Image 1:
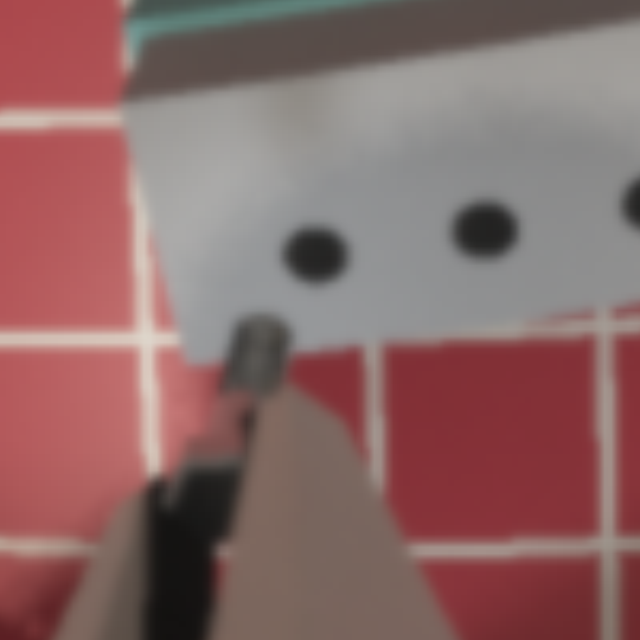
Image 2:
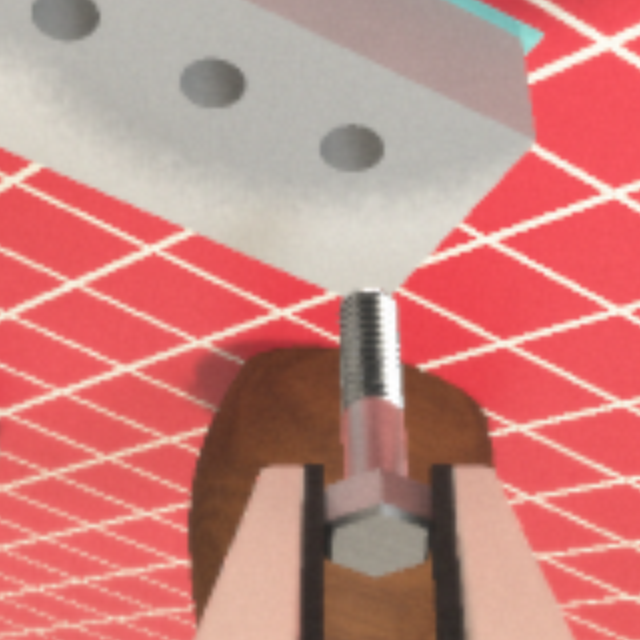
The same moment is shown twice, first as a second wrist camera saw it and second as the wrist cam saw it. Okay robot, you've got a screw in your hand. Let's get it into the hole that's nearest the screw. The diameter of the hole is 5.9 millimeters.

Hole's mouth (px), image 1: x=315, y=255
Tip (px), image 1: x=263, y=337
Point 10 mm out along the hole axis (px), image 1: x=307, y=317
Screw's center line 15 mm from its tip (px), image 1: x=236, y=450
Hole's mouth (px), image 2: x=352, y=148
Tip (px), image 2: x=367, y=306
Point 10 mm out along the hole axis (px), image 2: x=352, y=232
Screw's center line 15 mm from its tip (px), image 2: x=375, y=466
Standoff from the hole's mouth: 15.2 mm
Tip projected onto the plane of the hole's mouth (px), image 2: x=365, y=173
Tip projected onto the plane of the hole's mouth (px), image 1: x=280, y=240

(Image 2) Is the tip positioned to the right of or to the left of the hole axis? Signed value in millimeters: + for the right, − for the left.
1.2

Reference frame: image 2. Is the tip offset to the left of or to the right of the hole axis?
Right

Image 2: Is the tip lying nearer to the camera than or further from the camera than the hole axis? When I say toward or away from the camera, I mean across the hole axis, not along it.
Further

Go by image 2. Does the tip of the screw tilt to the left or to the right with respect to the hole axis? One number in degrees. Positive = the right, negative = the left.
-1.4
